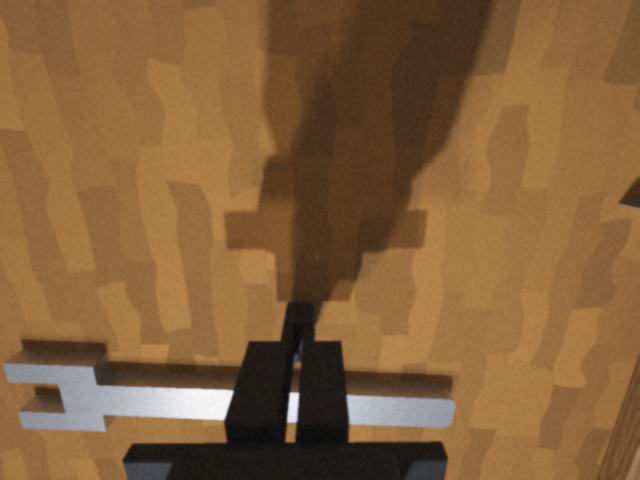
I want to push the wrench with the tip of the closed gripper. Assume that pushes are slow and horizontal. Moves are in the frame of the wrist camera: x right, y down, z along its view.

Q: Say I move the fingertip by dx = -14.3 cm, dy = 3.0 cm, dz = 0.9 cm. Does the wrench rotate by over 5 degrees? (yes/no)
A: yes

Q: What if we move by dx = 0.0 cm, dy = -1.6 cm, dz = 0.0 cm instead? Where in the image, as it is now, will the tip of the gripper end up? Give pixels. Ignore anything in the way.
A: (300, 290)

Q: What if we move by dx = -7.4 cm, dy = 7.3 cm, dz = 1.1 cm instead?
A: (168, 448)

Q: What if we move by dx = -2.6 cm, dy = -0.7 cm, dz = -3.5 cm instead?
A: (231, 325)
